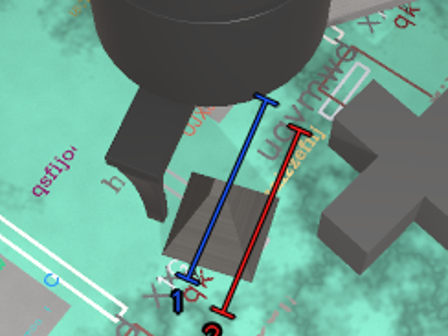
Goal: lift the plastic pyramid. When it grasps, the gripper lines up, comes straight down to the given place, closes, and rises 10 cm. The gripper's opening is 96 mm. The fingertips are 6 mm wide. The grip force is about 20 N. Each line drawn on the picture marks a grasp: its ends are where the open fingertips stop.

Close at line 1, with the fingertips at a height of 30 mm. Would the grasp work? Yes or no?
Yes
